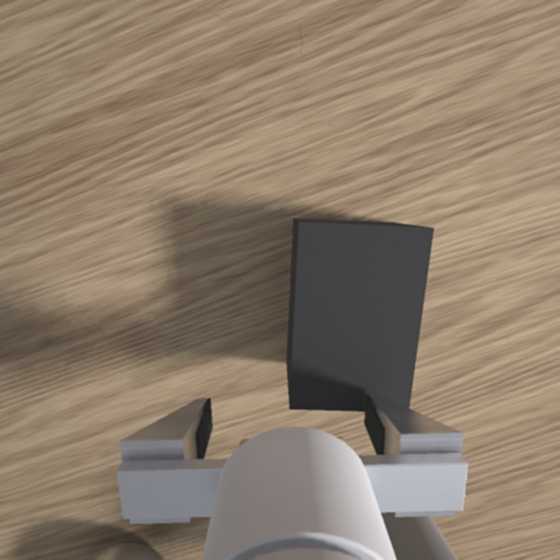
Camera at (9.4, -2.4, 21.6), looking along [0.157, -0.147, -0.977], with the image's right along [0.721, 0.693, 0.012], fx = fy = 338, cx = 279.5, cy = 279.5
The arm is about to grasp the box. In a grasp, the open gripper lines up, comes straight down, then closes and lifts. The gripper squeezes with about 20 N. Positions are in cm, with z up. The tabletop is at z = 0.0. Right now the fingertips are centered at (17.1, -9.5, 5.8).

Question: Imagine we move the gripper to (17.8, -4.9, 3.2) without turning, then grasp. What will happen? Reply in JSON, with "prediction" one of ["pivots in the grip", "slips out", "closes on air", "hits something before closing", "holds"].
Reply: {"prediction": "holds"}

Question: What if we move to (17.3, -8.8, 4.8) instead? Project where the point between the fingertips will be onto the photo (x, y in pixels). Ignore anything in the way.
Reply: (300, 393)

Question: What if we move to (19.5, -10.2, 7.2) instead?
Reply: (315, 466)

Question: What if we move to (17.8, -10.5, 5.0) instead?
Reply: (284, 420)

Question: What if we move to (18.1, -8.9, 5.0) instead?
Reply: (309, 405)

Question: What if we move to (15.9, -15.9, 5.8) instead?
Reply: (191, 473)
